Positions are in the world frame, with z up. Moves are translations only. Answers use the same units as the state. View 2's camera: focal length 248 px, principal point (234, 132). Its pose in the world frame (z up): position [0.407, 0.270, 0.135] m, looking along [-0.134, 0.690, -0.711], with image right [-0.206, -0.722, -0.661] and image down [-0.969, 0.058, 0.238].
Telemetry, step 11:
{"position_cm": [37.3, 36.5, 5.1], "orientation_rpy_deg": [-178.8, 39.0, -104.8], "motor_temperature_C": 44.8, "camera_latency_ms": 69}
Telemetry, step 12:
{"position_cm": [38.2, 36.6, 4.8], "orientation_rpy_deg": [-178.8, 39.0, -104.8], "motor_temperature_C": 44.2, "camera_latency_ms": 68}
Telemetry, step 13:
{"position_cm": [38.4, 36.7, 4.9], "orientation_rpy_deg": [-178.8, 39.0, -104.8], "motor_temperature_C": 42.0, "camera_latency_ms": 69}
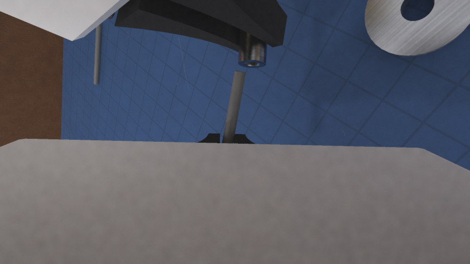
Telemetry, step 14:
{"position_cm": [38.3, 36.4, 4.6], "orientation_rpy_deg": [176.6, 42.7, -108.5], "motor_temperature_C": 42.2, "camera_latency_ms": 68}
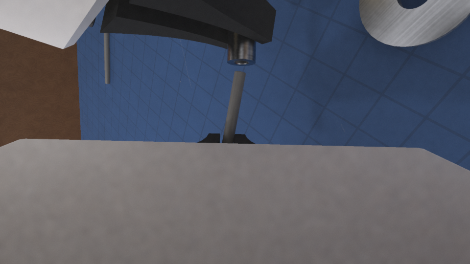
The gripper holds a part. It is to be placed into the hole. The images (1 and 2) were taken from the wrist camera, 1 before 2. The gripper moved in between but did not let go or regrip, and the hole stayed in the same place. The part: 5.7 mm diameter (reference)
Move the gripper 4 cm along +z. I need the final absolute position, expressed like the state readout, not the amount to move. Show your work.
Now at [38.3, 36.4, 4.6]
Move by [0.0, 0.0, 4.0]
x: 38.3 + 0.0 = 38.3
y: 36.4 + 0.0 = 36.4
z: 4.6 + 4.0 = 8.6
Final answer: [38.3, 36.4, 8.6]

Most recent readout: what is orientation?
[176.6, 42.7, -108.5]
